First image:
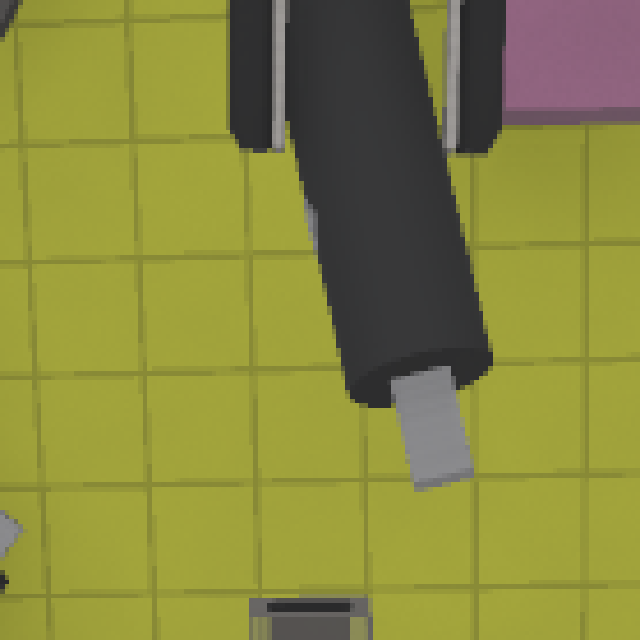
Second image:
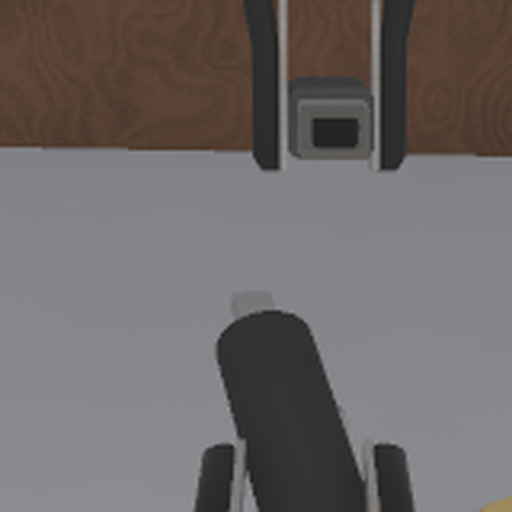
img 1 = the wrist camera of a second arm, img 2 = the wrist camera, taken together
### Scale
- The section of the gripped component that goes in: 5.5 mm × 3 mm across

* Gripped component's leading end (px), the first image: (444, 480)
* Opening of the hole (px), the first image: (309, 606)
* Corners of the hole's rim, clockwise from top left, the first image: (270, 601), (348, 601), (349, 611), (269, 612)
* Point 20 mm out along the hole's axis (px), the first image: (307, 347)
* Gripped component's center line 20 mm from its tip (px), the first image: (396, 271)
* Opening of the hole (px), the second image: (335, 133)
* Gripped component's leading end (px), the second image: (250, 299)
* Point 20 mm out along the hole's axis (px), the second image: (343, 151)
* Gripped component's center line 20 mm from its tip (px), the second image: (280, 398)
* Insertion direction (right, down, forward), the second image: [-0.06, -0.36, 0.93]
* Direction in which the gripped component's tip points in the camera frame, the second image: [-0.25, -0.73, 0.64]
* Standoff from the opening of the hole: 6.4 mm
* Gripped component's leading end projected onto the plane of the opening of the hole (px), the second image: (250, 289)
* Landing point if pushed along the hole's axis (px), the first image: (443, 551)
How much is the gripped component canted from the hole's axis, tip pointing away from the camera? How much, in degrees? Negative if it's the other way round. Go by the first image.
-27
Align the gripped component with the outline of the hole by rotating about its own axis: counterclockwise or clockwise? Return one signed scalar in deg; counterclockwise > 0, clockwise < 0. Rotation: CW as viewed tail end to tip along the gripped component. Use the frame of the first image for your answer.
4
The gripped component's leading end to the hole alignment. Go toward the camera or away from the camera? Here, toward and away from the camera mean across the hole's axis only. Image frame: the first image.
Toward
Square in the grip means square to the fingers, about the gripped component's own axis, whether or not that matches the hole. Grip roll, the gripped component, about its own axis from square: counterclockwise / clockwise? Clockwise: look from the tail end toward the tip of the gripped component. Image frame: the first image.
Clockwise
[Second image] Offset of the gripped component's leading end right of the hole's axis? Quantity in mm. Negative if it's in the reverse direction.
-12.3
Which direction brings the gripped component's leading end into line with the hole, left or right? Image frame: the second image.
Right
